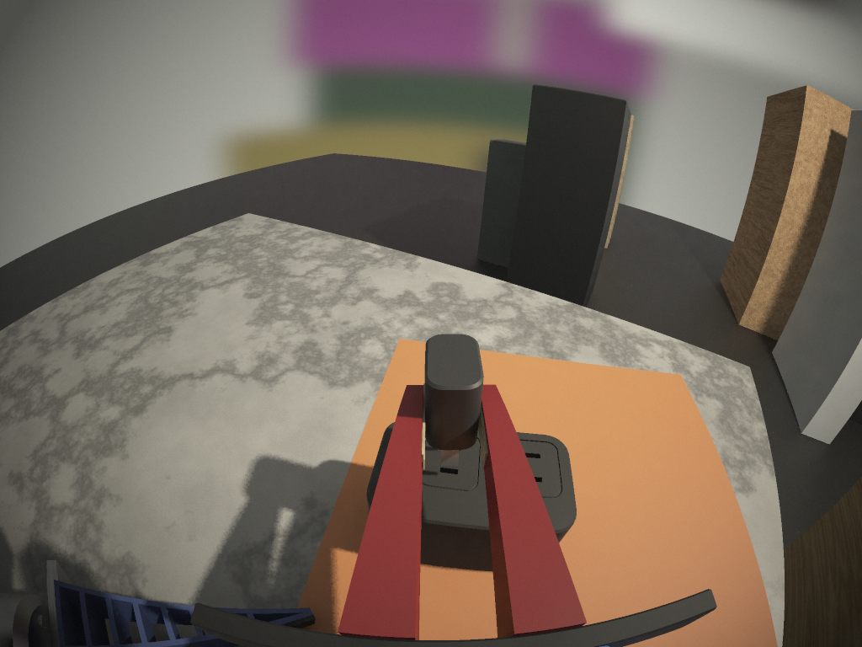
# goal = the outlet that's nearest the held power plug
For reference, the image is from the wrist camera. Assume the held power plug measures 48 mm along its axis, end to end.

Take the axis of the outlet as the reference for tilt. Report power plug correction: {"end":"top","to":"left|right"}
{"end":"top","to":"right"}

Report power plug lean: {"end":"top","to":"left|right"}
{"end":"top","to":"left"}

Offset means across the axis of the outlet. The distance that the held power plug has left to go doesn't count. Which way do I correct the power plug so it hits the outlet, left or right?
right

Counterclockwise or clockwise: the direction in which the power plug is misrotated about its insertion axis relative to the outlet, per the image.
counterclockwise

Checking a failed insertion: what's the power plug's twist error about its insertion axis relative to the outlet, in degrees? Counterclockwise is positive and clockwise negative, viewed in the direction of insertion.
7.4°

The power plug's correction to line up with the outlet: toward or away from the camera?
Away

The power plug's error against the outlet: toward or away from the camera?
Toward
